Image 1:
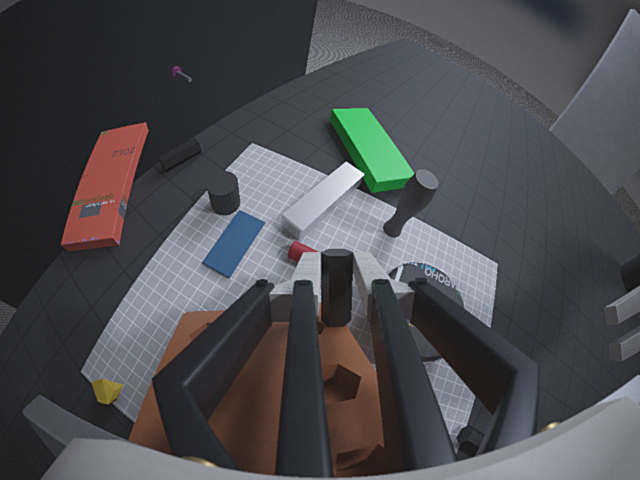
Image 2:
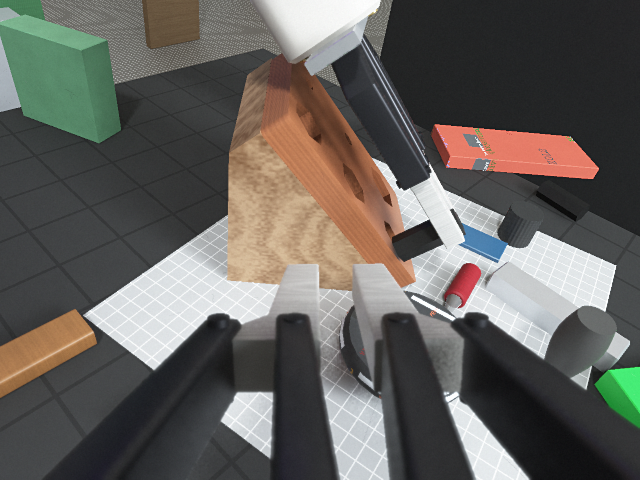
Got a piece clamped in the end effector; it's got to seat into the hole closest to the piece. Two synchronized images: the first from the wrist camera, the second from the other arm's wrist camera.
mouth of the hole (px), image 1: (309, 327)
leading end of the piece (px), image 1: (336, 320)
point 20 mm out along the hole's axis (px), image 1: (308, 295)
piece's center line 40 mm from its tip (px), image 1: (336, 253)
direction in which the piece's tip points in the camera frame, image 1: [0.01, 0.98, 0.22]
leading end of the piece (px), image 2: (397, 249)
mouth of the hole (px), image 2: (390, 233)
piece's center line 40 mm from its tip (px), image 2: (458, 221)
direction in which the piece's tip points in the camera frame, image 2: [-0.83, 0.42, 0.38]
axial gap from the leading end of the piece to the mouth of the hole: 2 mm
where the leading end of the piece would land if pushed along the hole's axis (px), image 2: (394, 250)
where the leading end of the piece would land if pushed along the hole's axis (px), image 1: (336, 323)
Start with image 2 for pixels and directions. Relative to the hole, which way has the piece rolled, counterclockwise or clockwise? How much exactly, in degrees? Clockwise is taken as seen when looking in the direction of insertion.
clockwise, 14°
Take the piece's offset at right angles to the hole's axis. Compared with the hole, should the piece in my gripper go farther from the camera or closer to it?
It should go farther from the camera.
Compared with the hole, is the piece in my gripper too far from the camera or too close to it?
It's too close to the camera.
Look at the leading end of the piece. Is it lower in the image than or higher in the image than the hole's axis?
lower
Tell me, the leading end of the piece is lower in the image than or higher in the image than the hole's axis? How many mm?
lower, 11 mm
